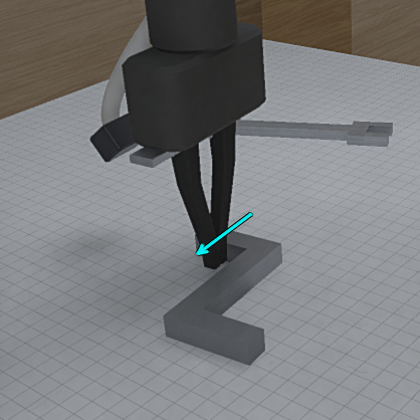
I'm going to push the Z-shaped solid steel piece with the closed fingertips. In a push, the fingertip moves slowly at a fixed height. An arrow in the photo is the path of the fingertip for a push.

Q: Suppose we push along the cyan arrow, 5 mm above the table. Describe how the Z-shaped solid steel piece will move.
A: It slides, and turns counterclockwise by about 15° (seen from above).
